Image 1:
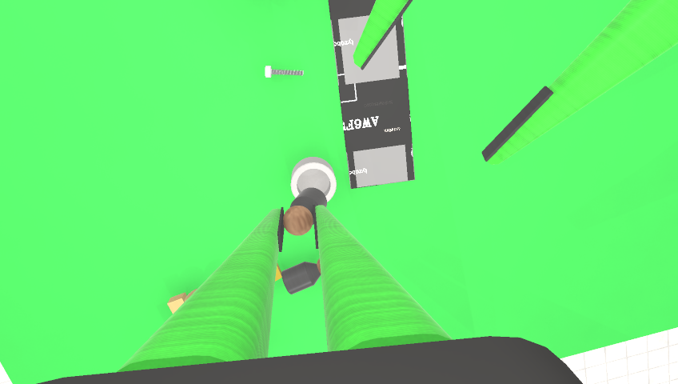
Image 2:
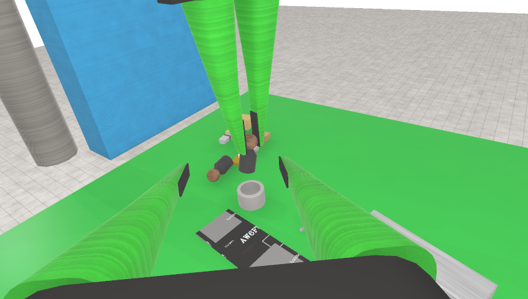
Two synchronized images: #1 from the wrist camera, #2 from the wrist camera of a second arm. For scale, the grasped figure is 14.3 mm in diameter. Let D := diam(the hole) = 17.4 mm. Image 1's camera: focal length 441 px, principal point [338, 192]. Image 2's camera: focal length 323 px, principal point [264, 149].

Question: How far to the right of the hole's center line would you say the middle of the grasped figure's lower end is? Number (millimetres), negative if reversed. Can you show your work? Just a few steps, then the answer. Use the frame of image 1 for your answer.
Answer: Leading end at [312, 201], hole at [313, 185]
Gap along the axis ≈ 16.9 mm
Pushed straight in, it lands at [311, 191]
Its miss has a component of 2.4 px to the left
Scale that way ≈ 1.95 px/mm
Offset = 2.4 / 1.95 = 1.2 mm
Answer: -1.2
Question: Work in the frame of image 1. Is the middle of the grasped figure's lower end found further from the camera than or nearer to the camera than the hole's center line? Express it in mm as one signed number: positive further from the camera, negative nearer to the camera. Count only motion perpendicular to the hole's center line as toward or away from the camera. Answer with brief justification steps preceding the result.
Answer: Image 1: leading end at [312, 201], hole at [313, 185]
Image 2: leading end at [246, 170], hole at [250, 188]
Let g be the gap along the axis, d the offset away from image 1's camera, and s the offset to the right in image 1
s ≈ -1.2 mm
In image 1 it looks 7.7 mm out along the axis: 0.26 g + 0.96 d + 0.01 s = 7.7
In image 2 it looks 15.3 mm out along the axis: 0.78 g + 0.5 d - 0.38 s = 15.3
Solving: g = 16.8 mm, d = 3.5 mm
Answer: 3.5
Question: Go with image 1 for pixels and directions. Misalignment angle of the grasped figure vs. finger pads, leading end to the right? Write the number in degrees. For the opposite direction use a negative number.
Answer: 15
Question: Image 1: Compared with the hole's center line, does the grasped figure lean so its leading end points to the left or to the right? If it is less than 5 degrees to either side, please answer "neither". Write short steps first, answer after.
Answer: Leading end at [312, 201]
30 mm back along its center line: [295, 224]
If it were straight, that would be at [314, 223]
The difference has a component of 19.4 px to the left
At about 2.43 px/mm, that's 19.4 / 2.43 = 8.0 mm
Its rear end leans asin(8.0 / 30) = 15° that way, so its leading end points to the right
Answer: right
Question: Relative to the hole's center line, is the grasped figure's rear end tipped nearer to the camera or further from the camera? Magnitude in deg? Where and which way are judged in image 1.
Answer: 0 degrees
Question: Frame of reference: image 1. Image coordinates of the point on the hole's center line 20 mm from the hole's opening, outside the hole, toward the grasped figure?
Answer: [314, 196]
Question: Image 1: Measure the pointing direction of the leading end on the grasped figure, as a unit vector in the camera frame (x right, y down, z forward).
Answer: [0.19, -0.30, 0.94]
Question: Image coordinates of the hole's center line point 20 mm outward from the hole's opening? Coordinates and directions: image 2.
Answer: [248, 169]
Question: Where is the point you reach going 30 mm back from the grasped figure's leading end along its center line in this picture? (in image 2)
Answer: [250, 136]
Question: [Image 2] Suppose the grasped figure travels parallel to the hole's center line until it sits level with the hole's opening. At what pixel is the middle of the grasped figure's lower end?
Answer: [248, 185]
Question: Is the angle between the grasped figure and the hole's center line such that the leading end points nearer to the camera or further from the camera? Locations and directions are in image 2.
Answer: nearer
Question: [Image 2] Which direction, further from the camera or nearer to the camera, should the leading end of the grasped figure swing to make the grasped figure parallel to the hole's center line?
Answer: further
